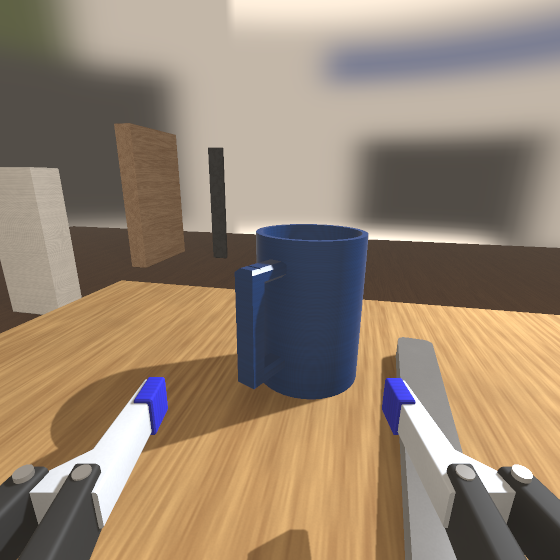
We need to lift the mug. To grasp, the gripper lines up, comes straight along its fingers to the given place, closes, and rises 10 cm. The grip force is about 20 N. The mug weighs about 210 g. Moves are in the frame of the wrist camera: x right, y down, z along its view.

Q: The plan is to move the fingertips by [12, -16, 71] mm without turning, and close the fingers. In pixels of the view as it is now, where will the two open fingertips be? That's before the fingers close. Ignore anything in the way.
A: [226, 327] and [366, 328]

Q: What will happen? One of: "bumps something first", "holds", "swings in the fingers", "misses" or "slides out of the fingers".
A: holds
